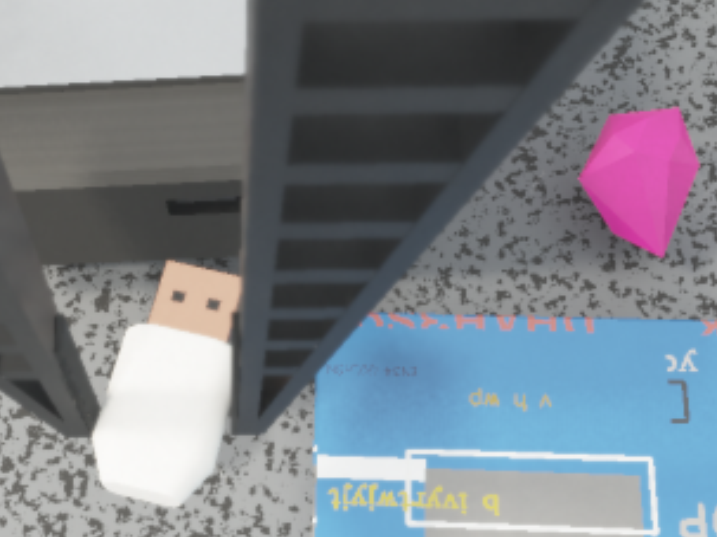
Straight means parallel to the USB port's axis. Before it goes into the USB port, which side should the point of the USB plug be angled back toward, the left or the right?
It should be angled back toward the left.

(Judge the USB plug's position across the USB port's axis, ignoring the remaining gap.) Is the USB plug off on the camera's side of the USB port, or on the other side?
the camera's side

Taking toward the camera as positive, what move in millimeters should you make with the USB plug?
-5.9 mm

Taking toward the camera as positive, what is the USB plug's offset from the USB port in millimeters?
5.9 mm

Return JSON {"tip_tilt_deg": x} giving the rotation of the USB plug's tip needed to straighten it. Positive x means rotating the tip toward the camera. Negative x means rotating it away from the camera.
{"tip_tilt_deg": 3}
